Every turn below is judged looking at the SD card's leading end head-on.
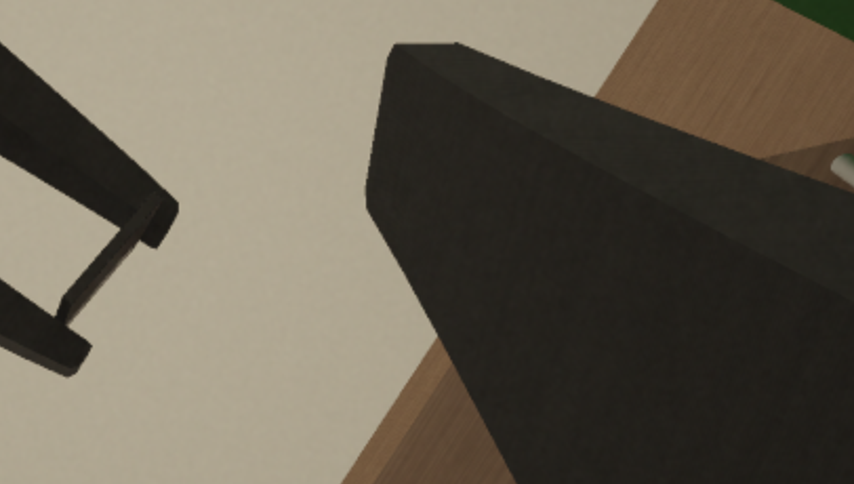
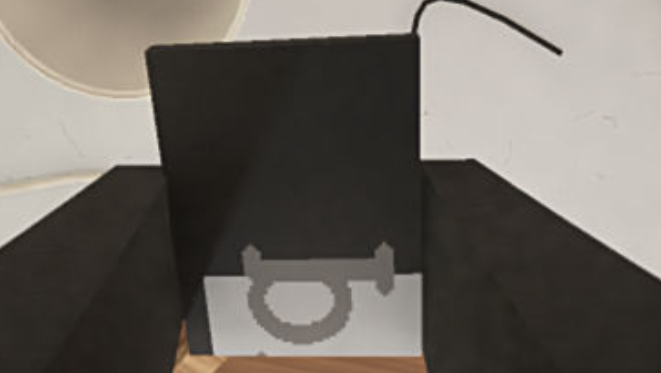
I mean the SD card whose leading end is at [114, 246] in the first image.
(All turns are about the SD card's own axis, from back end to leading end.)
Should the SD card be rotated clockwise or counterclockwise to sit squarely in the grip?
Counterclockwise
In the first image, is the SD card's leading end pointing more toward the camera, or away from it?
Toward
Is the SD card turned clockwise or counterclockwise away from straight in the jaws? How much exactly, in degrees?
6° clockwise
